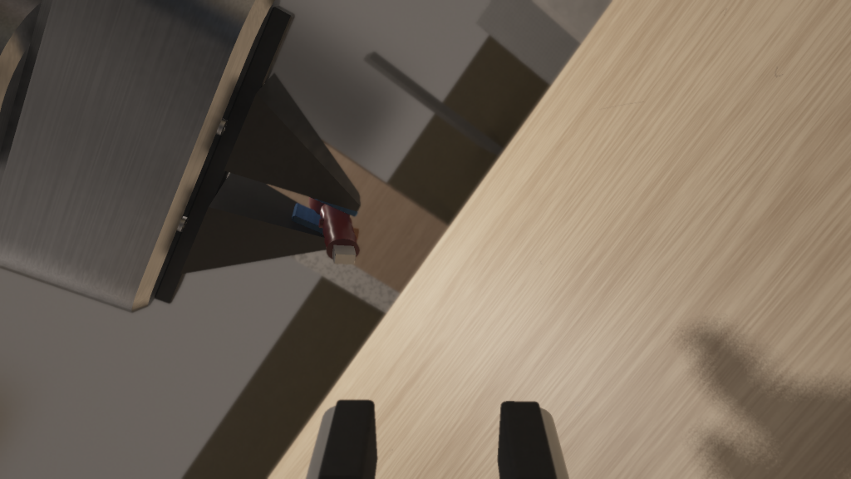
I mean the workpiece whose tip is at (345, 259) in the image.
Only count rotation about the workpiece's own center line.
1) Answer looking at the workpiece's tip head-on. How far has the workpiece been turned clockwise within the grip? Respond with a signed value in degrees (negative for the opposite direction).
-18
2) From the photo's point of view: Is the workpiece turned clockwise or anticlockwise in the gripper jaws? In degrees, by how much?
18° anticlockwise
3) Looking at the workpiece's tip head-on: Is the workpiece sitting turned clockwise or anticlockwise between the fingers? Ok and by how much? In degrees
18° anticlockwise
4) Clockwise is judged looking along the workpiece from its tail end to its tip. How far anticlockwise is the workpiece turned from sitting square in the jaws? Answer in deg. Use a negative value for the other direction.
-18
